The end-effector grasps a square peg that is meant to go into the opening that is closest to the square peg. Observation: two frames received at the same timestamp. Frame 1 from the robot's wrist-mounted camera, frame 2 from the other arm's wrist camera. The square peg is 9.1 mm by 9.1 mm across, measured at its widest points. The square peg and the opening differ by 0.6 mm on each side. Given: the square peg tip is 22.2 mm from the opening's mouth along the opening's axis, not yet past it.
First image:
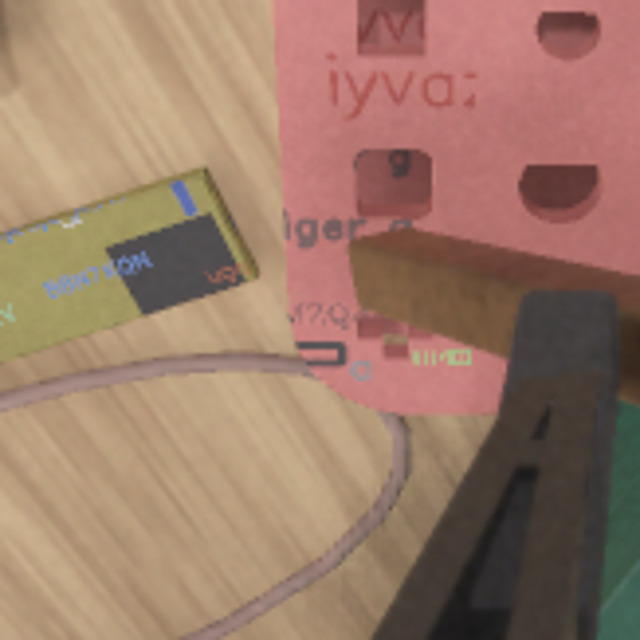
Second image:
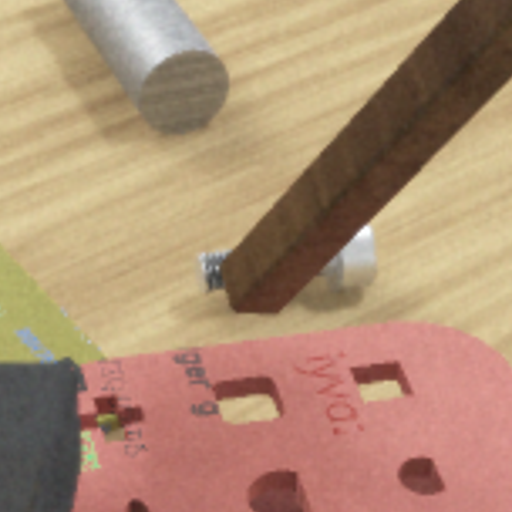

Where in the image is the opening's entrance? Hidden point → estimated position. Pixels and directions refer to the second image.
(248, 399)
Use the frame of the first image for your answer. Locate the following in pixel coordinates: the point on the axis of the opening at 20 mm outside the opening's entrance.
(394, 255)
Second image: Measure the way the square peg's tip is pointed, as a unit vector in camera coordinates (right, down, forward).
[-0.51, 0.44, 0.74]
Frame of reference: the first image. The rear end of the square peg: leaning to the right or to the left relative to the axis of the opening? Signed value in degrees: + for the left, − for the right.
-20
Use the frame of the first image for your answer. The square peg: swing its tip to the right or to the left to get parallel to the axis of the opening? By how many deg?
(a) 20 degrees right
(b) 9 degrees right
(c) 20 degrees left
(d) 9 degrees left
a
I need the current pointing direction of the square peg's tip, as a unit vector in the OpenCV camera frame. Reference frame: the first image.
[-0.52, -0.15, 0.84]
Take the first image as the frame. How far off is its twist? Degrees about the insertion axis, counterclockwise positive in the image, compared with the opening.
+6
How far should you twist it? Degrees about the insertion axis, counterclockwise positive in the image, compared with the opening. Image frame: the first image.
-6
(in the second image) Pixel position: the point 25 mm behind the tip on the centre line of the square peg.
(334, 199)
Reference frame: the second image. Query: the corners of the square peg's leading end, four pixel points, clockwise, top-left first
(217, 260), (268, 264), (281, 315), (231, 312)
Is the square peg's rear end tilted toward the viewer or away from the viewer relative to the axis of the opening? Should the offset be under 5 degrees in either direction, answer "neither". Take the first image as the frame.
Toward
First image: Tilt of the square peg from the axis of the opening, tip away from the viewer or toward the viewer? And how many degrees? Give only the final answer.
23 degrees away
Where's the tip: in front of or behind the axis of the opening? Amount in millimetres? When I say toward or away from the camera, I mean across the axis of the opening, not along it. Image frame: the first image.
0.6 mm behind
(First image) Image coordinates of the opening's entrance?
(393, 184)
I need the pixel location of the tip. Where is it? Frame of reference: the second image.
(250, 288)
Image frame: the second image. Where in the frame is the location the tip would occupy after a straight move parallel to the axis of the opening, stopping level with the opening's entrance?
(244, 396)
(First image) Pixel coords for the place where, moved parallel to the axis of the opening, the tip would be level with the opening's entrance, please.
(386, 188)
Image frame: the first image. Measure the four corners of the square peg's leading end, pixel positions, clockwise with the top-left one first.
(345, 239), (415, 225), (427, 296), (358, 311)
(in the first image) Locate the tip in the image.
(387, 268)
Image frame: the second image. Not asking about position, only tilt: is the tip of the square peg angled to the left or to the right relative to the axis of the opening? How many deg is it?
27 degrees left
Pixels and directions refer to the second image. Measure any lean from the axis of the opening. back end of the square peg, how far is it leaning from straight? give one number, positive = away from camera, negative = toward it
-15°
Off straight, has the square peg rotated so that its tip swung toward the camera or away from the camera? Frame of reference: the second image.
Away from the camera
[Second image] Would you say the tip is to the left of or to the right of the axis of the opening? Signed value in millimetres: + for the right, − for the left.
-0.8
